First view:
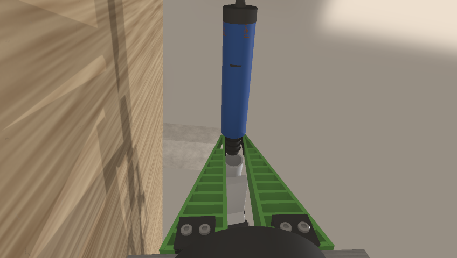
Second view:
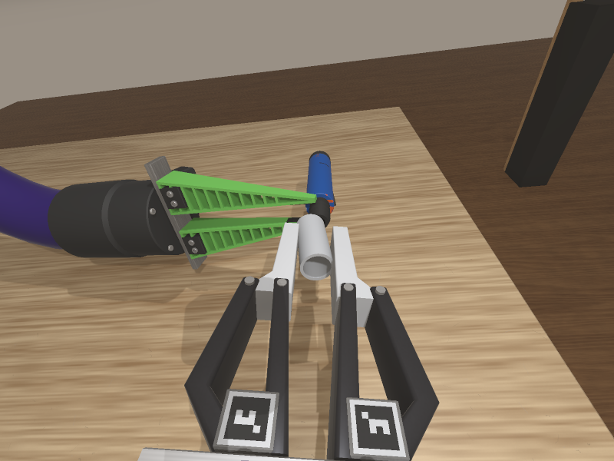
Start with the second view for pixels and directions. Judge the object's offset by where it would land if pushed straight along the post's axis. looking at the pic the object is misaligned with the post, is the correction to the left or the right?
to the right
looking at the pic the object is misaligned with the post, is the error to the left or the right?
to the left
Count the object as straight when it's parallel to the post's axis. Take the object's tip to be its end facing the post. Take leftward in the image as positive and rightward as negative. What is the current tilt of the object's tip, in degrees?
7°
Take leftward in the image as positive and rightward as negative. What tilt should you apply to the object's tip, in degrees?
-7°
